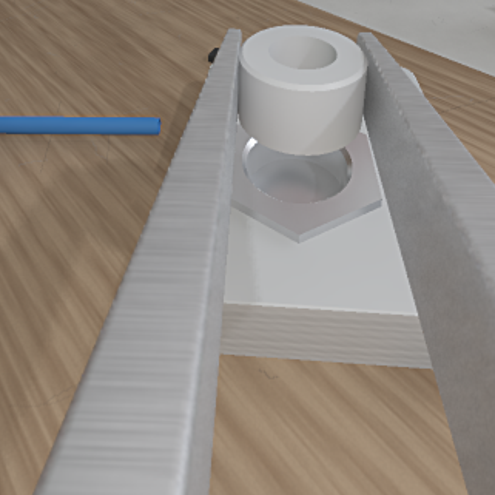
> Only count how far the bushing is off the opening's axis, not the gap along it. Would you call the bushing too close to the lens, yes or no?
Yes
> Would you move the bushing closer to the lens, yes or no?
No
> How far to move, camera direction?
32.9 mm away from the camera.
